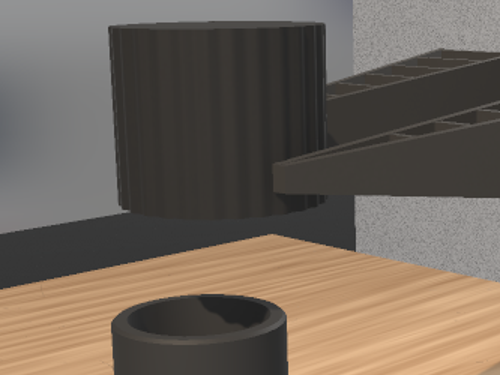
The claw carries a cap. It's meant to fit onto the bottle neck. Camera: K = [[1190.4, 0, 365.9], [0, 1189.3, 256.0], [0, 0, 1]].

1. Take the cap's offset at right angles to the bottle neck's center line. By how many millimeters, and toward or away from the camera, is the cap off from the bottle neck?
2 mm away from the camera.

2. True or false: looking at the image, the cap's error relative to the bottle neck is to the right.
True

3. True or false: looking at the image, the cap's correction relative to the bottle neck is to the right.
False
